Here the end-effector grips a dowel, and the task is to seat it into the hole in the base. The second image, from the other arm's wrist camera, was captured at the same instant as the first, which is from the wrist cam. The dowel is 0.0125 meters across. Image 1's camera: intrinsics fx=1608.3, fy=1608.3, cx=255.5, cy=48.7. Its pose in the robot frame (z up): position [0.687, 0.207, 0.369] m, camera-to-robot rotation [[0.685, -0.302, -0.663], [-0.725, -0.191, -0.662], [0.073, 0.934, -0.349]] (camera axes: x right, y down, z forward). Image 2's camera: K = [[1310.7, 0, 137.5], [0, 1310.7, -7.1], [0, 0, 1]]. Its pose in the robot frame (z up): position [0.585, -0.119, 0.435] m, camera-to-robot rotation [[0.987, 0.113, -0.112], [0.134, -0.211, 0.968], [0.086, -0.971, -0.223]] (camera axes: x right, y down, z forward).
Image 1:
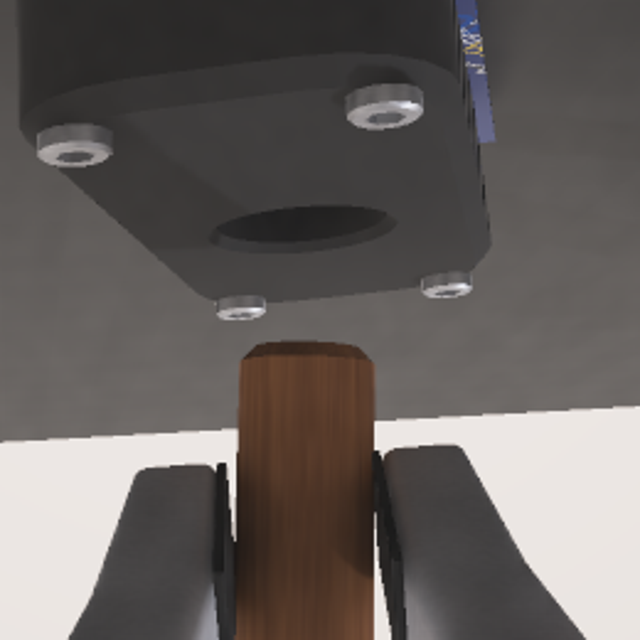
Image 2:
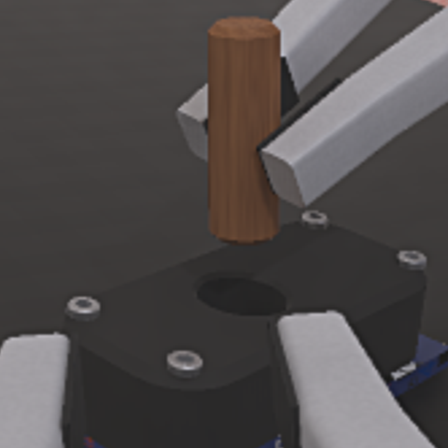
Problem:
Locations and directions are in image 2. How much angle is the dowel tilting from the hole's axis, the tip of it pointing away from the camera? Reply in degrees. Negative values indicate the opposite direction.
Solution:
-2

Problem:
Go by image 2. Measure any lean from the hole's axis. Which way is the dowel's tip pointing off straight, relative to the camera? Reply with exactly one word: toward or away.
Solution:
toward

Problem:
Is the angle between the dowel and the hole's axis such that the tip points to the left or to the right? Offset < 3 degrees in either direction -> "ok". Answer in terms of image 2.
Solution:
right

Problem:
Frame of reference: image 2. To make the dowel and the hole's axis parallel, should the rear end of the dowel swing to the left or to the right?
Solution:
right
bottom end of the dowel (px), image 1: (307, 347)
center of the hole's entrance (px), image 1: (302, 231)
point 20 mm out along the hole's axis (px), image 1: (320, 446)
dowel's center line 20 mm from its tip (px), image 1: (303, 574)
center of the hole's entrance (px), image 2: (242, 292)
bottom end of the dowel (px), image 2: (244, 236)
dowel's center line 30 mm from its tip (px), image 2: (243, 70)
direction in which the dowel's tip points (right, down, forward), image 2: [0.02, 0.98, 0.18]
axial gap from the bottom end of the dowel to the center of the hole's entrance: 11 mm
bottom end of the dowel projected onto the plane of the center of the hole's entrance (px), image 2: (237, 292)
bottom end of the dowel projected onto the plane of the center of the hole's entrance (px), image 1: (297, 233)
